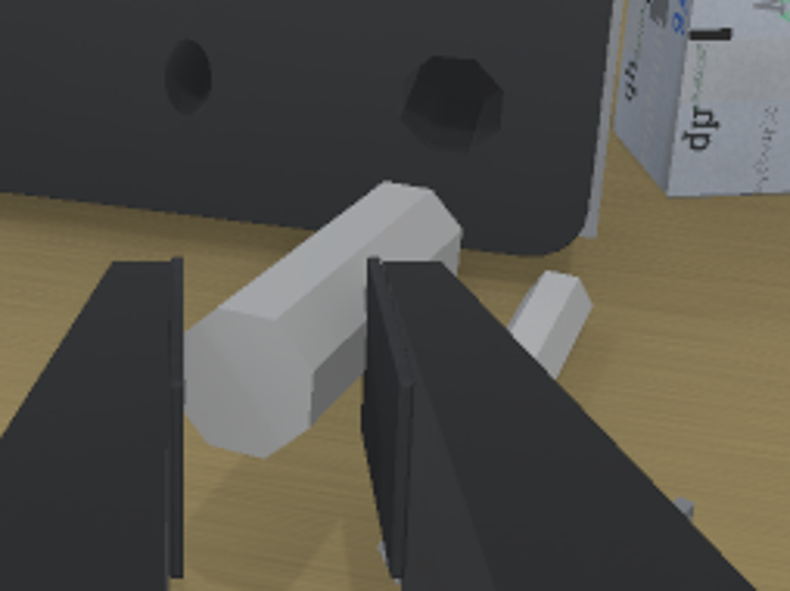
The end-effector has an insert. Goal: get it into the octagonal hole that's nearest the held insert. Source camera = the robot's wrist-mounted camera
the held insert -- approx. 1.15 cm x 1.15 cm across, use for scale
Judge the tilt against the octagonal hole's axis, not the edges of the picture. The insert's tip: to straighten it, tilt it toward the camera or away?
Toward, by 6°.
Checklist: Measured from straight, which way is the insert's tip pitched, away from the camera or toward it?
The tip is pitched 6° away from the camera.
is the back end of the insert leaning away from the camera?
no
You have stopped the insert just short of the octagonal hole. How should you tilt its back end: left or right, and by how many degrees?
Right, 11°
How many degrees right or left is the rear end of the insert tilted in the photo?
11° left.
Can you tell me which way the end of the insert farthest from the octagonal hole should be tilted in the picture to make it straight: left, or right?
Right
